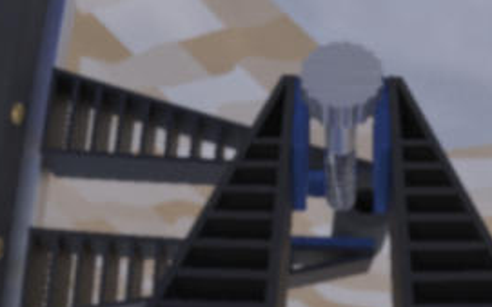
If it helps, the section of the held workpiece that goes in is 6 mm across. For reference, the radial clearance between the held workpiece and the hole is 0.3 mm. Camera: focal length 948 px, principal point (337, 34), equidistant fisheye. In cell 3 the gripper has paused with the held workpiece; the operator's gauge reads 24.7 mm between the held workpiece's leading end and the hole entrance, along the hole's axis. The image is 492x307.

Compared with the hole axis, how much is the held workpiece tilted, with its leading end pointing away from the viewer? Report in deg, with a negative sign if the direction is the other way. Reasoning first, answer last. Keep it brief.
If it were straight, the held workpiece would be seen about 18° from end-on
It's seen about 30° from end-on
Its tail end leans 30 - 18 = 12° away from the viewer, so its leading end points toward the viewer
Answer: -12

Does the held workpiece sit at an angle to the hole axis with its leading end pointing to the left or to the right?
Right

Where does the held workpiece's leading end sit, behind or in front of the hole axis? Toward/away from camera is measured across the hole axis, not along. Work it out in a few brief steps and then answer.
Leading end at (340, 199), hole at (366, 200)
Gap along the axis ≈ 24.7 mm
Pushed straight in, it lands at (335, 232)
Its miss has a component of 37.9 px toward the viewer
Scale that way ≈ 4.12 px/mm
Offset = 37.9 / 4.12 = 9.2 mm
Answer: In front

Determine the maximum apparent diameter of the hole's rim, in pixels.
28

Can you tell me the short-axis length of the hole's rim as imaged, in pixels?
26

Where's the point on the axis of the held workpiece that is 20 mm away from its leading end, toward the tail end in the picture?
(340, 145)

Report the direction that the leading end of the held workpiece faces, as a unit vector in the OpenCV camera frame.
[0.00, 0.64, 0.76]
